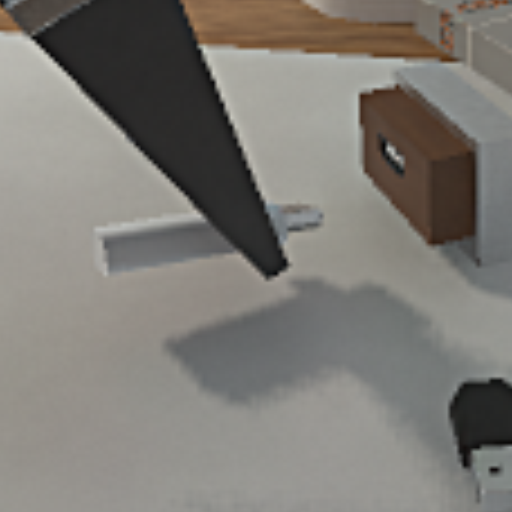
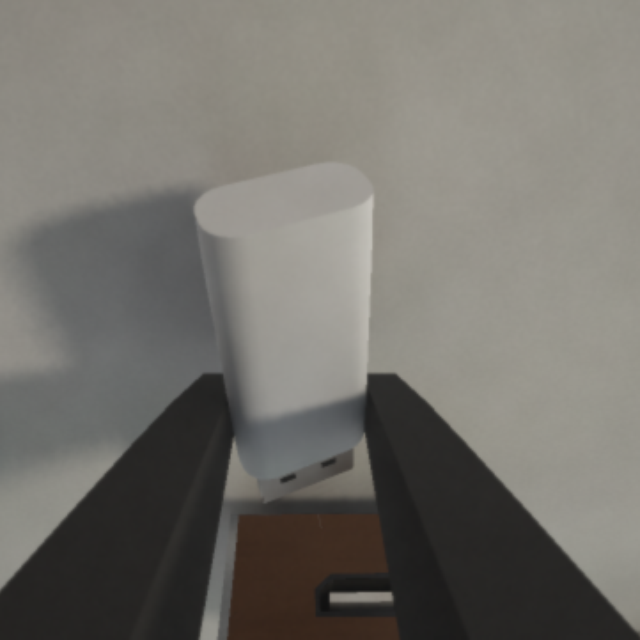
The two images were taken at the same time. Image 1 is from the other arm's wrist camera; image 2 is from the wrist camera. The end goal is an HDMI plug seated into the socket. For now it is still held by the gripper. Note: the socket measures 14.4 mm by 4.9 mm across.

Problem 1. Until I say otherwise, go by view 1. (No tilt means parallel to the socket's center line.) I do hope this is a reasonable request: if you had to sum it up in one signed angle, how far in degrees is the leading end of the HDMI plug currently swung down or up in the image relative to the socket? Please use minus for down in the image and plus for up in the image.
-3°

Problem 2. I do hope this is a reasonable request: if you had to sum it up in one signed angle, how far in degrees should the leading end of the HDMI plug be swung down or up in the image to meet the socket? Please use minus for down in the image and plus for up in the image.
+3°

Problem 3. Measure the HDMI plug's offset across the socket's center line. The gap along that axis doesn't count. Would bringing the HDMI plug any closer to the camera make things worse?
Yes

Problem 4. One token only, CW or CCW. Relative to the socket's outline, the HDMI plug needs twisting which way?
CW

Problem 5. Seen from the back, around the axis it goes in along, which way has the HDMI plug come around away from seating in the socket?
Counterclockwise

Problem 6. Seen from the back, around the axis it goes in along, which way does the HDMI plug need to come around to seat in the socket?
Clockwise

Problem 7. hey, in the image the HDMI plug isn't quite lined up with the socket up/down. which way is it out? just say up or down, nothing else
down

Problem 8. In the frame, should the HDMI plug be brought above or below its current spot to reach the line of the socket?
Above

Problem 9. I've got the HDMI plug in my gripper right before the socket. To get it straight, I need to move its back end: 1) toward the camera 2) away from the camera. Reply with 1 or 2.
2

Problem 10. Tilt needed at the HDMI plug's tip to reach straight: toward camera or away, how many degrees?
Toward, 4°

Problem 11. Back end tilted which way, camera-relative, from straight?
Toward the camera.
